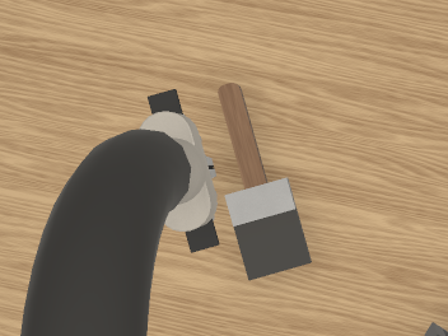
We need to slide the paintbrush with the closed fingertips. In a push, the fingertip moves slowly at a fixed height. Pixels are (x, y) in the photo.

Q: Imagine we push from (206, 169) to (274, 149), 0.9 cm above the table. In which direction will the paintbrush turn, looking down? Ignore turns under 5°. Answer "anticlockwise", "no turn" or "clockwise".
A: clockwise
